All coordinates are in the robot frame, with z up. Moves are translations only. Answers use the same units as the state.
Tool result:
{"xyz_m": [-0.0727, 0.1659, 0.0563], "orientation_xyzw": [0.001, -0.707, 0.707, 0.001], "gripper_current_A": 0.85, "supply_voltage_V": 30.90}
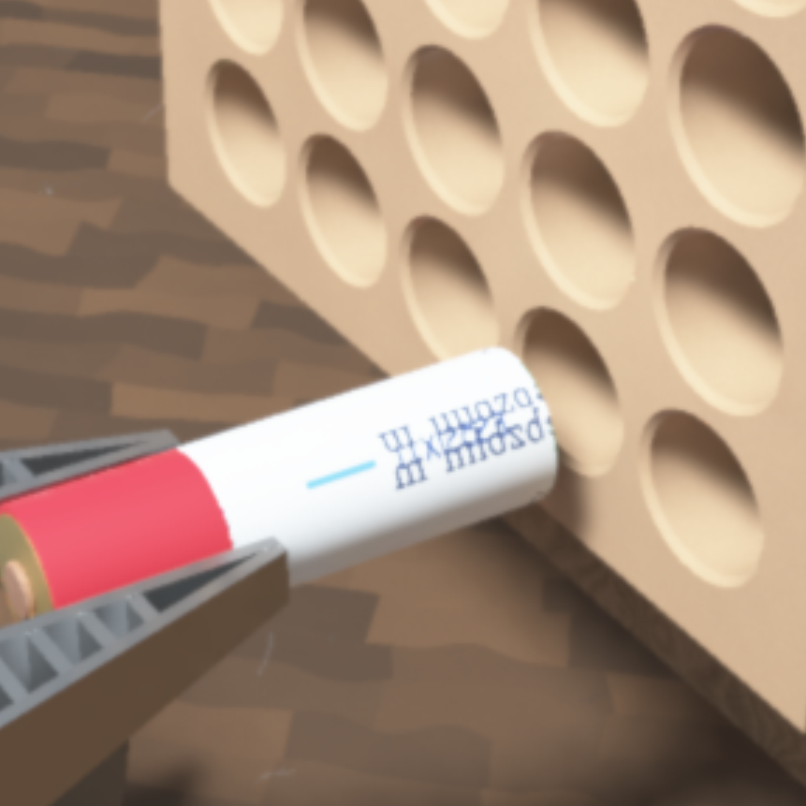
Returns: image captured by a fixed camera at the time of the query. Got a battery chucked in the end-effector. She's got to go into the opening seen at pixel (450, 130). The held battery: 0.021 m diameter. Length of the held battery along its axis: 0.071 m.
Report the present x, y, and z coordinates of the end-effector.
[-0.0727, 0.1659, 0.0563]
